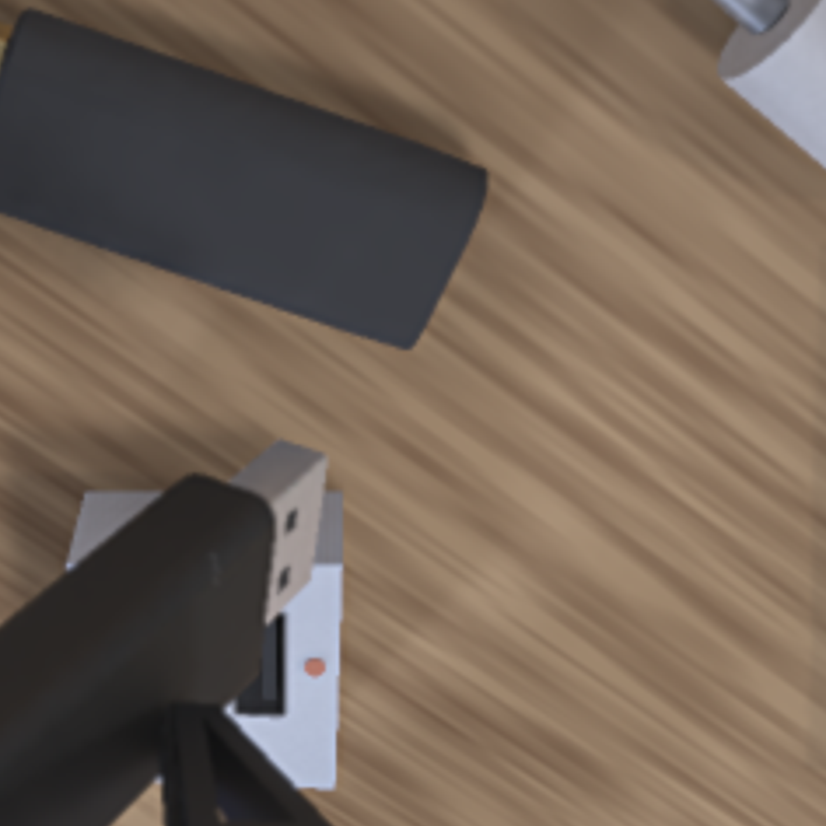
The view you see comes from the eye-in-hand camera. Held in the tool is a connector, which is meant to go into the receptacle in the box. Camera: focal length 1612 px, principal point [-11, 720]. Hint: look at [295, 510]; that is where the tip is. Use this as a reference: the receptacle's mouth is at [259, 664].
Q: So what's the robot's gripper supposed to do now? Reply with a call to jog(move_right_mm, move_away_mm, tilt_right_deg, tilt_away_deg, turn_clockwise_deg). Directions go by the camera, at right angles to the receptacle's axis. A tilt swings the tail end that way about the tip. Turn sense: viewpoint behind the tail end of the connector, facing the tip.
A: jog(-2.1, 25.0, 26, 2, -6)
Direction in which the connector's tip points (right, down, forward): [0.59, -0.51, 0.63]
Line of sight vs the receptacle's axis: 37°
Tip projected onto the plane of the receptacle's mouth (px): [300, 436]
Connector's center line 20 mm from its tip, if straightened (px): [285, 658]
